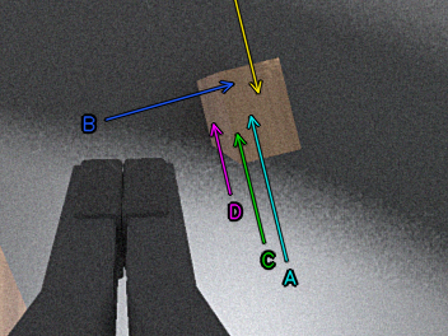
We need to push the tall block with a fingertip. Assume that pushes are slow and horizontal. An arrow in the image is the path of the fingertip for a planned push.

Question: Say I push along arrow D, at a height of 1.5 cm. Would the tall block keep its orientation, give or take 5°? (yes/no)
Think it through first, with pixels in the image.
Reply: The push goes from (230, 194) to (213, 124).
In the image, it goes mostly up.
The center of mass is at (239, 109). Projected to the push's height, it's at (231, 108).
The push's line passes left of the center of mass.
Pushing up, left of the center of mass, turns it clockwise.
Answer: no
